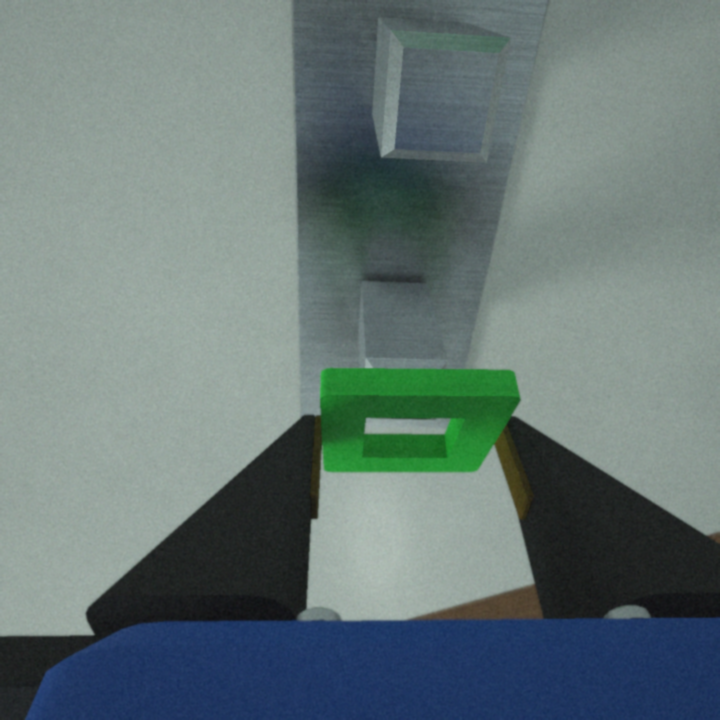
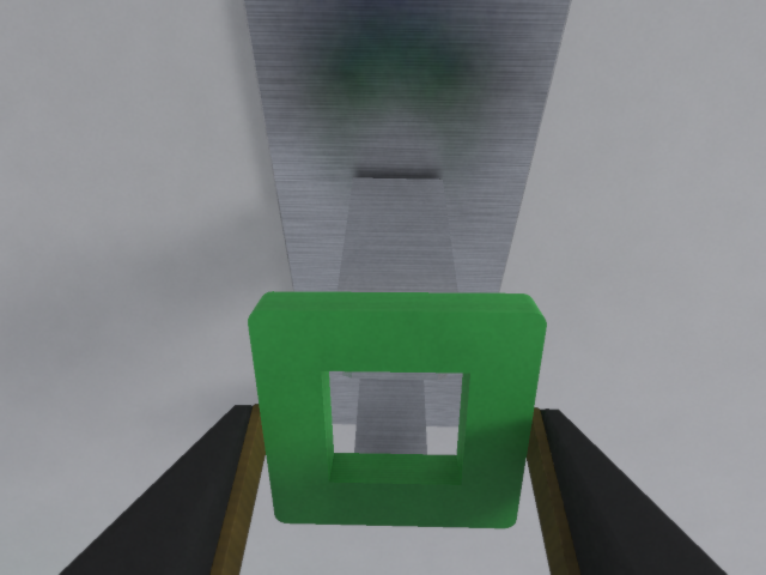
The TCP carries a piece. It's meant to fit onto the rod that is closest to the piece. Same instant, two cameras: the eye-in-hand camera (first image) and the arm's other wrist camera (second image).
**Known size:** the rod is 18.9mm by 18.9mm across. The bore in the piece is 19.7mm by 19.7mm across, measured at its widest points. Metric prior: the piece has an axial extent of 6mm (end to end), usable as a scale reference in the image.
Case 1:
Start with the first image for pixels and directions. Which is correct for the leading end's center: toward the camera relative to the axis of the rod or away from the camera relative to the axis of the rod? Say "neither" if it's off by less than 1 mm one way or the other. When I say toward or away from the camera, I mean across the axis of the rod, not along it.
toward
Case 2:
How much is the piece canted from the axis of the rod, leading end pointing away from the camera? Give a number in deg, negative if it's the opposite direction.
-19.1
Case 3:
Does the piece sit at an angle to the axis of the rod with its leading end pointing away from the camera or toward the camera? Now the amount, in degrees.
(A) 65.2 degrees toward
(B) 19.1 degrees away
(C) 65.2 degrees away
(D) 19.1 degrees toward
D
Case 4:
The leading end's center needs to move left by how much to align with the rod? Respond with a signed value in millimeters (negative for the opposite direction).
+0.4
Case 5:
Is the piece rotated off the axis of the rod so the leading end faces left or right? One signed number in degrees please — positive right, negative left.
+3.5
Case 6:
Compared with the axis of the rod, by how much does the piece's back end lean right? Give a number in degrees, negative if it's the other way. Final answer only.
-3.5
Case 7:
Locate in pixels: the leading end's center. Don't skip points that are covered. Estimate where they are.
[408, 414]
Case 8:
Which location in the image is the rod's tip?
[403, 395]
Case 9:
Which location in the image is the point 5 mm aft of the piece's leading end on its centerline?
[409, 434]
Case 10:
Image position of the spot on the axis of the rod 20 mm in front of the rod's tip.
[412, 459]
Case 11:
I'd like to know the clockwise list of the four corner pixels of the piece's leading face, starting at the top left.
[320, 366], [517, 368], [473, 449], [324, 449]
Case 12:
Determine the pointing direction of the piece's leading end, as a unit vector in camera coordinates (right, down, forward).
[-0.01, -0.83, 0.56]
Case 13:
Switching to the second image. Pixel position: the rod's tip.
[395, 352]
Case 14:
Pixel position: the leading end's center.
[395, 403]
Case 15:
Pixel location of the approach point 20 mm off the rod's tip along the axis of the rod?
[395, 472]
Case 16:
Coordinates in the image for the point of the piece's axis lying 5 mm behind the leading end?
[395, 426]
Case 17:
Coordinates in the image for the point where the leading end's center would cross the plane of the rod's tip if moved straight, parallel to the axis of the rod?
[395, 359]
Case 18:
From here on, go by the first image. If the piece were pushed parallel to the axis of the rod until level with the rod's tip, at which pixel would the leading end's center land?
[404, 389]
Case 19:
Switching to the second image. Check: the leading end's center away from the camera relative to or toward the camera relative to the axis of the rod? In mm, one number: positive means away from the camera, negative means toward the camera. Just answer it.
+2.0
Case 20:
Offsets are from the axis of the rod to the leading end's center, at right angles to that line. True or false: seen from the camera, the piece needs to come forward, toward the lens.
True
